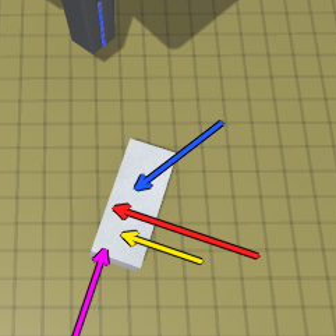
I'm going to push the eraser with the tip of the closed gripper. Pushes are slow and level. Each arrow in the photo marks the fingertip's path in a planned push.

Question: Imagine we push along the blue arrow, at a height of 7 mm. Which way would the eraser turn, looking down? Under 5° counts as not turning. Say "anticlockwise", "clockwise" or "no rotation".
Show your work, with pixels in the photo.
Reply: The push goes from [220, 123] to [137, 187].
In the photo, it goes mostly left.
The center of mass is at [132, 204].
The push's line passes above the center of mass.
Pushing left, above the center of mass, turns it counterclockwise.
Answer: anticlockwise
